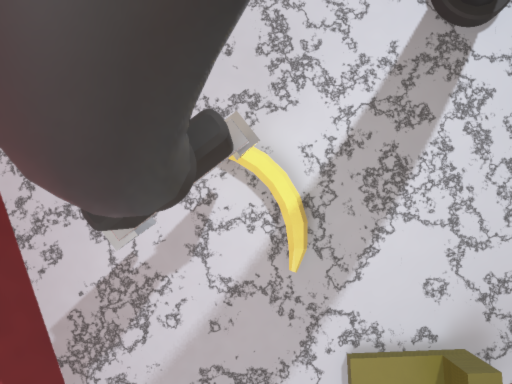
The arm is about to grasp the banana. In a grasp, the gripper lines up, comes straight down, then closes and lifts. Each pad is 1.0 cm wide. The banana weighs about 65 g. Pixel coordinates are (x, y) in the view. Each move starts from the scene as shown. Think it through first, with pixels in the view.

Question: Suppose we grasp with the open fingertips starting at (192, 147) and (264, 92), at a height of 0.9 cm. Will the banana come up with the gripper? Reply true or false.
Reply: Way in: clear.
The fingers overlap it by 0.4 cm from their tips.
They meet a corner or a slope.
That's too steep for friction to hold.
Answer: false

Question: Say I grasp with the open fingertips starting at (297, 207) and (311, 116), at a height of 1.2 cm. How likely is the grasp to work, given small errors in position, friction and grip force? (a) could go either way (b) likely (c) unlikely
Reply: Way in: a finger hits the banana at (294, 206).
Answer: c
